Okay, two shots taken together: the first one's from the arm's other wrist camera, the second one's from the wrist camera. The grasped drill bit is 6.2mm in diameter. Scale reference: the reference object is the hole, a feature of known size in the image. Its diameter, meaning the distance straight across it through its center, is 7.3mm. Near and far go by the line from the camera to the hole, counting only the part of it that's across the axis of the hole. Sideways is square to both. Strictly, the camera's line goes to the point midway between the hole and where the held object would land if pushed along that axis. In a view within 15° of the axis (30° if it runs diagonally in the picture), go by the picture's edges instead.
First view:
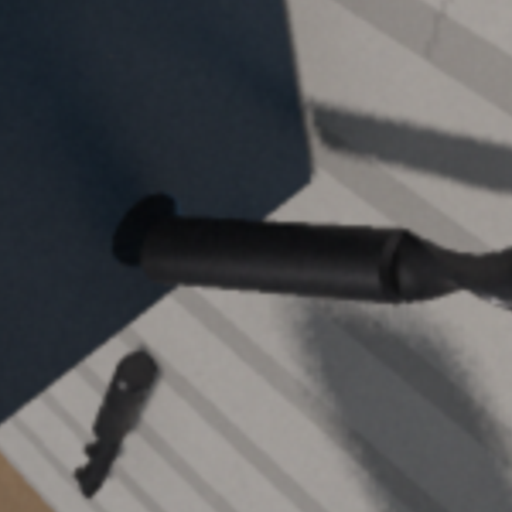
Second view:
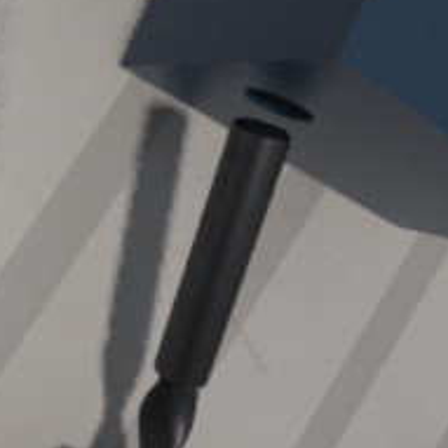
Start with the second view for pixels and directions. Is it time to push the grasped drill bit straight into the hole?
Not yet. Tilt the grasped drill bit's tail end 5 degrees left and 20 degrees closer to the camera, pivoting on its leading end. Move the grasped drill bit 0.7 mm farther from the camera. Then push it straight in.

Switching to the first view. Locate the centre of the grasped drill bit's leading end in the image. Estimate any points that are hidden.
(162, 248)

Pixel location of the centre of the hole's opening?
(147, 230)

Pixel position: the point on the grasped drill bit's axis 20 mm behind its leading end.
(324, 260)

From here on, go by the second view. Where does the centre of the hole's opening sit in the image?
(277, 105)

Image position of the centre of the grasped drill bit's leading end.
(263, 124)

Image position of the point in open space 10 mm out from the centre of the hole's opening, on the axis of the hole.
(237, 196)

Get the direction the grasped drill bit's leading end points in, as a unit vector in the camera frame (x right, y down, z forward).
[0.27, -0.92, -0.27]

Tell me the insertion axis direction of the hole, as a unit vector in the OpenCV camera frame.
[0.41, -0.91, 0.07]

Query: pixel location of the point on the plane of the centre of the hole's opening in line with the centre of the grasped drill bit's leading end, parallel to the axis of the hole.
(273, 102)

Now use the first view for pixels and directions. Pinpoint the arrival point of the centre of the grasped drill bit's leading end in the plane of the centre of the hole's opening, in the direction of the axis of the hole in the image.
(146, 238)
